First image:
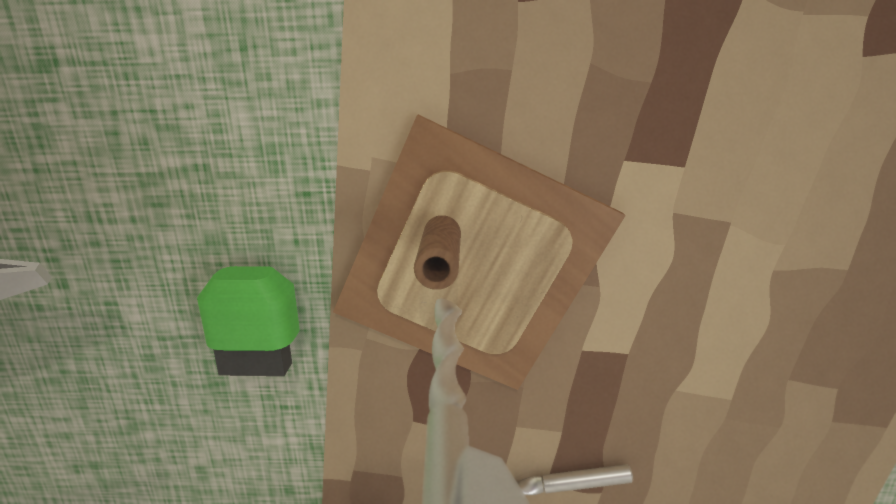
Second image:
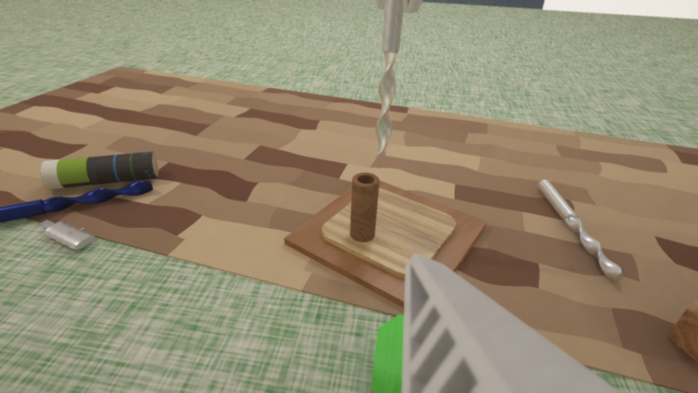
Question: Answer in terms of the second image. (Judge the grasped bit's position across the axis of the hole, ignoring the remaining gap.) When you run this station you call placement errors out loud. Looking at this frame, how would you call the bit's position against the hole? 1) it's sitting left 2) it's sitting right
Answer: 2

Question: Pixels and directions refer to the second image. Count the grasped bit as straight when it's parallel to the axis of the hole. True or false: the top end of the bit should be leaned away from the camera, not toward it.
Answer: False

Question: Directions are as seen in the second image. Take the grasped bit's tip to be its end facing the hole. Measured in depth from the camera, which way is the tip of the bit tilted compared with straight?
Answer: Toward the camera

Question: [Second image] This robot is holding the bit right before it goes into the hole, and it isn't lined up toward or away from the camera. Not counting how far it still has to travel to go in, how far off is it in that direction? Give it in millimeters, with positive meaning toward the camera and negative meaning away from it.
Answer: -2.9 mm
